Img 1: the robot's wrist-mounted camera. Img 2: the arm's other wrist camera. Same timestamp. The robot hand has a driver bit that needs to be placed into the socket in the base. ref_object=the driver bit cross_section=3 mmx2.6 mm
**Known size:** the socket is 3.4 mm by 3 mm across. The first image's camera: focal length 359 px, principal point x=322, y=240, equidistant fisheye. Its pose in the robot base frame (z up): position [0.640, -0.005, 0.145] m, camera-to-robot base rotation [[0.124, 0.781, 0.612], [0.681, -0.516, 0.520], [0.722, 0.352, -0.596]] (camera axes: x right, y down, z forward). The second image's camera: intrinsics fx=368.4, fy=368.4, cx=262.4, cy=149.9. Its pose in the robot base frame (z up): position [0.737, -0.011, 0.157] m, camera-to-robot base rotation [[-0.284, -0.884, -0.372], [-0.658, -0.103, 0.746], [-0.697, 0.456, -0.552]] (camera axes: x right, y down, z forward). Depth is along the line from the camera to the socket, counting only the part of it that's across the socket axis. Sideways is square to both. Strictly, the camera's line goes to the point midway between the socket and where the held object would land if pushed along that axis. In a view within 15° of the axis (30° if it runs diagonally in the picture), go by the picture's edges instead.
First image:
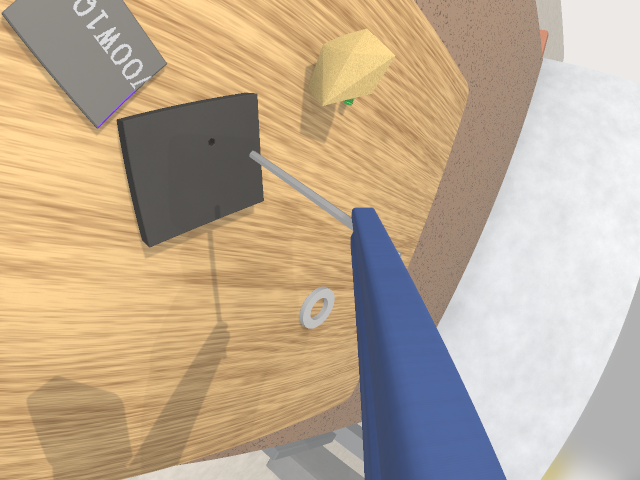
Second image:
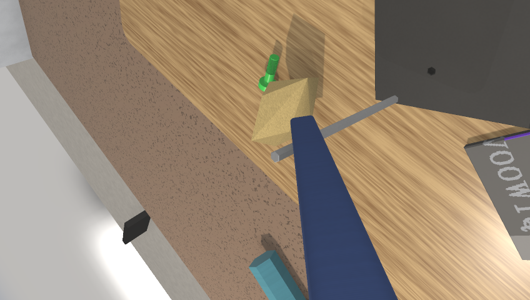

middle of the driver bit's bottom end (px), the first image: x=252, y=154
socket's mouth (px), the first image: x=211, y=142
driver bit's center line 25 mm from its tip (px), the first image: x=294, y=183
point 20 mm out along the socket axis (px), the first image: x=237, y=149
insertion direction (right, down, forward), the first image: [-0.72, -0.35, 0.60]
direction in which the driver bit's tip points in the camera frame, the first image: [-0.67, -0.53, 0.52]
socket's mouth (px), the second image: x=431, y=71
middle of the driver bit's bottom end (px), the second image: x=394, y=99
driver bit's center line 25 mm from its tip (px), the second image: x=361, y=115
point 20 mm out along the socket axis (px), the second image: x=408, y=88
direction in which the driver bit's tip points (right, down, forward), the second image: [0.67, -0.30, 0.68]
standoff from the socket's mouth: 30.1 mm
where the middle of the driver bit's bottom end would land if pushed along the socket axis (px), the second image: x=431, y=71
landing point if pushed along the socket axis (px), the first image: x=211, y=142
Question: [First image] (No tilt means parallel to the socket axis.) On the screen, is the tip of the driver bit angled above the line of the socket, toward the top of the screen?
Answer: Yes
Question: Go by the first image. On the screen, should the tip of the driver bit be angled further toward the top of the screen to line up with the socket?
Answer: No
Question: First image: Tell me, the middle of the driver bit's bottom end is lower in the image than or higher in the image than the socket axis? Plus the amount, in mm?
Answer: 0.1 mm higher
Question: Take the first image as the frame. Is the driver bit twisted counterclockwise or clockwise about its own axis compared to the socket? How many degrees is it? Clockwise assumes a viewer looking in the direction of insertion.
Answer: Unclear from this view: somewhere between 14 deg clockwise and 20 deg counterclockwise. I'd look again from closer, or from another side.
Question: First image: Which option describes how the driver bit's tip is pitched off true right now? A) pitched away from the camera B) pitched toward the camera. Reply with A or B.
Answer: B
